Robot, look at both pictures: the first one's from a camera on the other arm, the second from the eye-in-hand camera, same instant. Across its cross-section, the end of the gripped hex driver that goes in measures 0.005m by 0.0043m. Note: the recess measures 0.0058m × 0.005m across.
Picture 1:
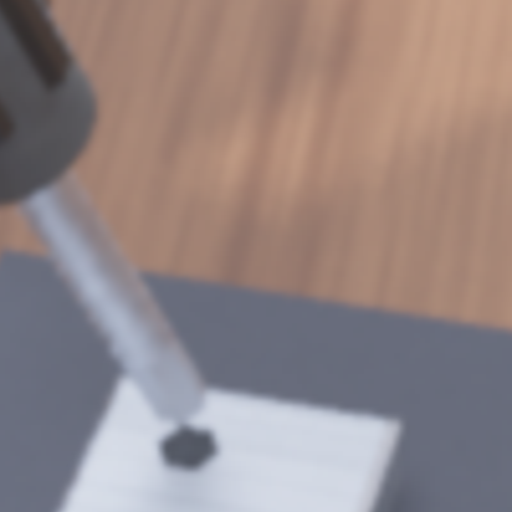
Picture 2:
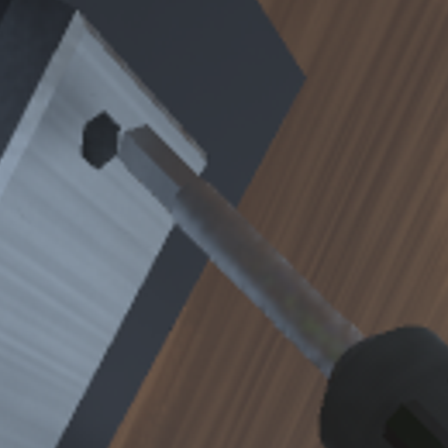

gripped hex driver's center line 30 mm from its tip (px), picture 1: (53, 203)

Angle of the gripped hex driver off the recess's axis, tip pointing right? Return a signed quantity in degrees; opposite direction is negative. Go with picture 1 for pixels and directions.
+14

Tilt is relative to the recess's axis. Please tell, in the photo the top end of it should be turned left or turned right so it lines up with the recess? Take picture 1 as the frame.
right
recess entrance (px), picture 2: (100, 140)

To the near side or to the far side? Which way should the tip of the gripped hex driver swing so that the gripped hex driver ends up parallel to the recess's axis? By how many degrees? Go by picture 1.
near side, 9°

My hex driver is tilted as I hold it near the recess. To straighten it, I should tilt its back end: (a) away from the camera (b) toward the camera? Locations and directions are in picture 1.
a

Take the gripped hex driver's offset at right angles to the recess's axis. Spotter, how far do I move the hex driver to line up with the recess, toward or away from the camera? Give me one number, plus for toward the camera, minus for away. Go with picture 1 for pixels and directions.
+1 mm

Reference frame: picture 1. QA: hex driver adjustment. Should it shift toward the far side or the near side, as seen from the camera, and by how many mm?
Near side, 1 mm
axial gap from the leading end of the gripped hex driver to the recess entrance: 4 mm
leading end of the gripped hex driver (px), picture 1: (182, 403)
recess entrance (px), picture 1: (188, 447)
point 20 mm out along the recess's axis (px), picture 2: (261, 231)
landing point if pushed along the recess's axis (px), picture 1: (186, 437)
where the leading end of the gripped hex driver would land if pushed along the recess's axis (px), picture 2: (103, 128)
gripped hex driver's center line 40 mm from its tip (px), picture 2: (386, 398)

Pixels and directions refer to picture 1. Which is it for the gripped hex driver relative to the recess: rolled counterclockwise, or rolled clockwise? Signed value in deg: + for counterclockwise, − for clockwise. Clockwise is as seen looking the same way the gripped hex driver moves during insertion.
-6
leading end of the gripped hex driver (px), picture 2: (137, 147)
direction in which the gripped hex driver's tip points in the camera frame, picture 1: [0.28, 0.50, 0.82]

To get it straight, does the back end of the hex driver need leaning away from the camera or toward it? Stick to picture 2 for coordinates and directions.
Away from the camera

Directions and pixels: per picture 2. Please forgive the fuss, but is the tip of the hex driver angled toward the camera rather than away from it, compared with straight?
No
